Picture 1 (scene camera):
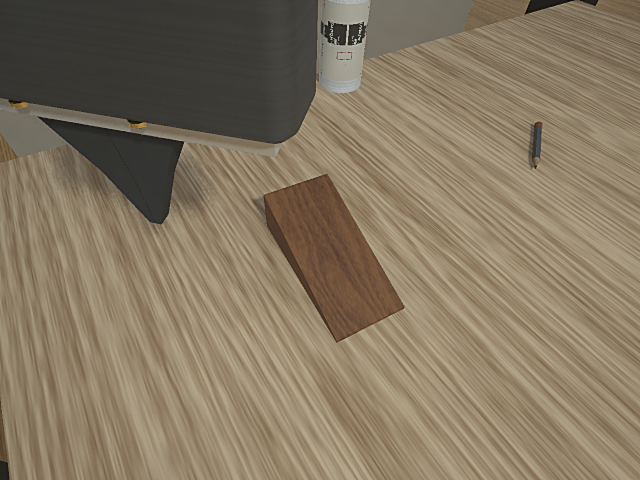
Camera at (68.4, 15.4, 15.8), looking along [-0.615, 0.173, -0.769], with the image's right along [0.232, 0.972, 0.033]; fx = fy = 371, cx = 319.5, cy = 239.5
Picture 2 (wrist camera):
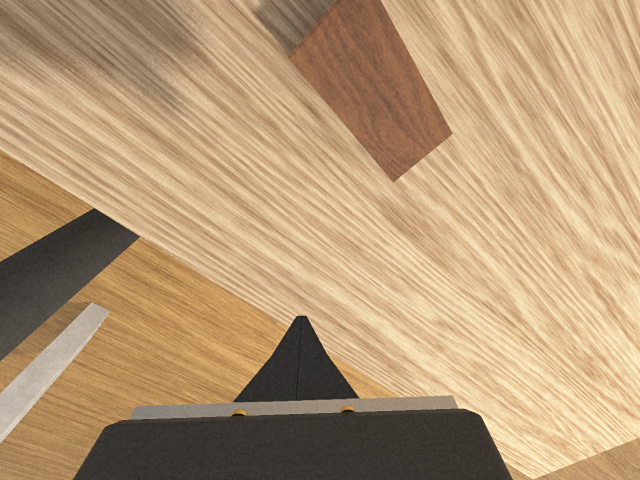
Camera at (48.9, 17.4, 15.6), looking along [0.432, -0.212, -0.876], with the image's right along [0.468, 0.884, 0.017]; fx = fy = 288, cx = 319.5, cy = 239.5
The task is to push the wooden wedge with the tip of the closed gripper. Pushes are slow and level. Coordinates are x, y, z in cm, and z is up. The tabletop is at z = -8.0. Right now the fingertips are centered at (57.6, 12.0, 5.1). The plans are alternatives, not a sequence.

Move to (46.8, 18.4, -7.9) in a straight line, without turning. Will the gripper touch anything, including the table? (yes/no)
yes

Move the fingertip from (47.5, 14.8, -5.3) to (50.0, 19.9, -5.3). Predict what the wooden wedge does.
It slides, and turns clockwise by about 15° (seen from above).

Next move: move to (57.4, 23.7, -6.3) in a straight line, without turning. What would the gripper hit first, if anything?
Nothing

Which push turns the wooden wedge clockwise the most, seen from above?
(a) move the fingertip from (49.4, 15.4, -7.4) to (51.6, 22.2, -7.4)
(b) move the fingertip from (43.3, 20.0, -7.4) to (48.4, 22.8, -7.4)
(b)

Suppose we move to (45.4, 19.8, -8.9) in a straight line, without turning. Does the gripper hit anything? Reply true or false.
true

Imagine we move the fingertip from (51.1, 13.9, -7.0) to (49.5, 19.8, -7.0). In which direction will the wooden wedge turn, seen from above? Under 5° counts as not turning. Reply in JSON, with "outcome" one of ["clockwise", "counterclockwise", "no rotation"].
{"outcome": "clockwise"}

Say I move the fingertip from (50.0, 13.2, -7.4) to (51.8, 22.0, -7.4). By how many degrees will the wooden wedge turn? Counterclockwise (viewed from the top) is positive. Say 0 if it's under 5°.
40

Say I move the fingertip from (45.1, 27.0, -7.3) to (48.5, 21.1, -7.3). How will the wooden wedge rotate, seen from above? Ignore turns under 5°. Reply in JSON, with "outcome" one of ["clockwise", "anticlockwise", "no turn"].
{"outcome": "anticlockwise"}

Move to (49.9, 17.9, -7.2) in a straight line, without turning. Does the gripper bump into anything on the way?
Yes.

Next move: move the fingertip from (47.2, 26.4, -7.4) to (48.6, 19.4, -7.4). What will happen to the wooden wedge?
It slides, and turns counterclockwise by about 35° (seen from above).
